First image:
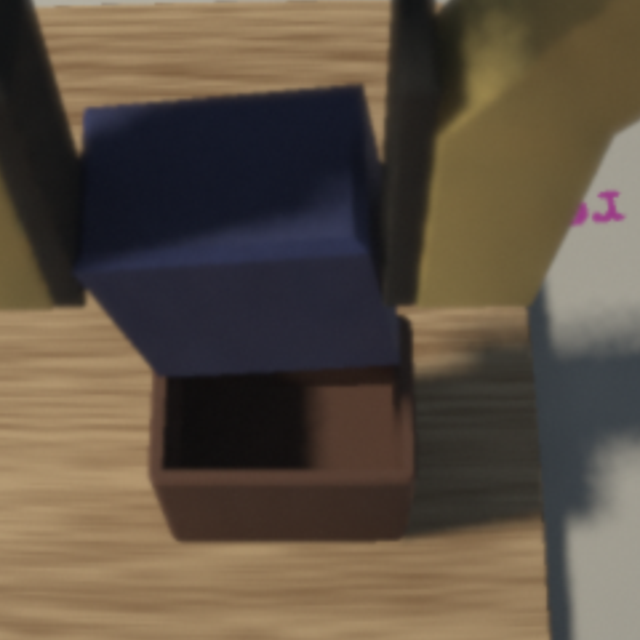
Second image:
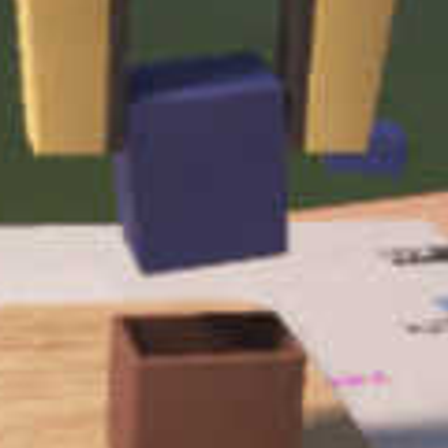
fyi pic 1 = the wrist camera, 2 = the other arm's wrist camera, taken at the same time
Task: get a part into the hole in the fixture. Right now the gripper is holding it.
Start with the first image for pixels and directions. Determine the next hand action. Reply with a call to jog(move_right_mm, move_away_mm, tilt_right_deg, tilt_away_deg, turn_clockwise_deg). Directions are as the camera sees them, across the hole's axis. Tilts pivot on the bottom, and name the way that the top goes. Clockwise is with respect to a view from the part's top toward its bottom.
jog(-0.4, -4.6, 8, 4, 0)
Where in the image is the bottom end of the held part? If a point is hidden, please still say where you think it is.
[278, 302]
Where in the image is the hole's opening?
[282, 397]
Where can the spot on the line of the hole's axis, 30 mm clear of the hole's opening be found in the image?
[270, 248]
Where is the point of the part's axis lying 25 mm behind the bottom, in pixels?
[220, 179]
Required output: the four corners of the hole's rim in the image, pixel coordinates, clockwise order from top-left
[167, 327], [398, 325], [403, 469], [161, 470]
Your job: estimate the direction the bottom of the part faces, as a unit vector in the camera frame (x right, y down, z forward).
[0.18, 0.45, 0.88]
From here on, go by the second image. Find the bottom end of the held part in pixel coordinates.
[204, 249]
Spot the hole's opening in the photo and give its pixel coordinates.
[208, 334]
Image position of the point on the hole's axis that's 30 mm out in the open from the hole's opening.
[220, 129]
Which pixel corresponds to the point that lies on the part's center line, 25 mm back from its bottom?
[194, 82]
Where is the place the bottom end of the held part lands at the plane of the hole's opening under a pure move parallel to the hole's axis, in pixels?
[200, 321]
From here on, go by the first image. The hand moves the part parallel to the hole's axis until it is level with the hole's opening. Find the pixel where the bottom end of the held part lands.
[282, 352]
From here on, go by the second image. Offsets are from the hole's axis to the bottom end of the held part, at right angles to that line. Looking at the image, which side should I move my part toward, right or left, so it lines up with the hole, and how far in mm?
Right, 1.2 mm
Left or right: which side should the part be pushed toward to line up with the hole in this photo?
right
